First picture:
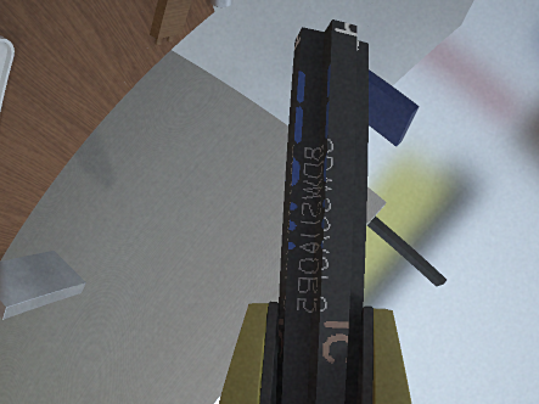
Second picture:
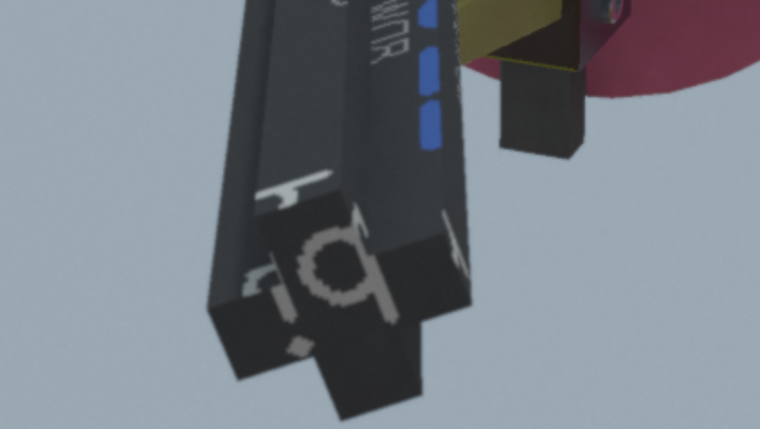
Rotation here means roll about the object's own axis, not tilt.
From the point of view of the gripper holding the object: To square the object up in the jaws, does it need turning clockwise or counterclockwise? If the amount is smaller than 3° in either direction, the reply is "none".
Counterclockwise

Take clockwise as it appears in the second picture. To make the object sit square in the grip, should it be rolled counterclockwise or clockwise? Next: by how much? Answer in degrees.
19° clockwise
